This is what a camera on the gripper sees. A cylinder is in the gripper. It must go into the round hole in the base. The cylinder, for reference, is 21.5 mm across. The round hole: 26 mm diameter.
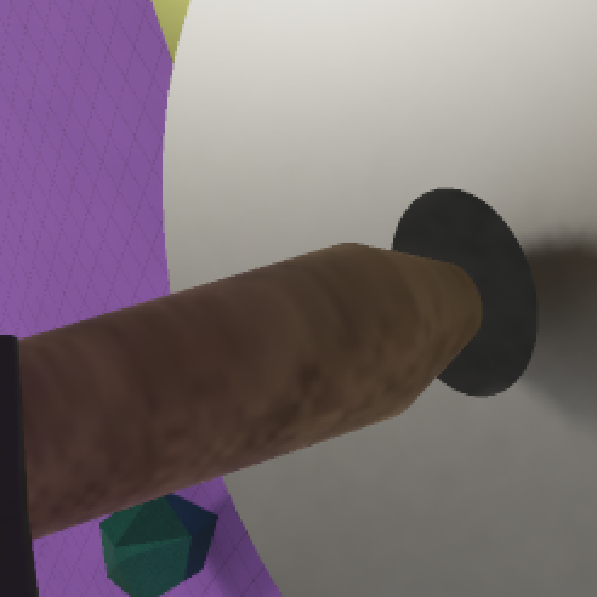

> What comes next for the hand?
It's lined up and straight, so guide it straight in.
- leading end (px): x=453, y=302
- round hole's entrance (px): x=458, y=294
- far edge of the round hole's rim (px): x=397, y=314
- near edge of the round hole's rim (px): x=530, y=270
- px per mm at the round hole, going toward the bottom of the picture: 8.2
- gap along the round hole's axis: 2 mm
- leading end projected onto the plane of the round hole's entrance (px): x=464, y=299
